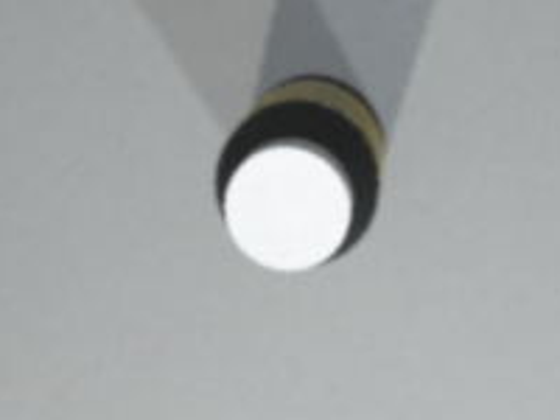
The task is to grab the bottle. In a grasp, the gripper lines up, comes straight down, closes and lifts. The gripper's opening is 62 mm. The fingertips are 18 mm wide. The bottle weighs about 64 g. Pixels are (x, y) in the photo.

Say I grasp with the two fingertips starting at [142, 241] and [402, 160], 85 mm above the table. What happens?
The fingers miss it, and close on air.
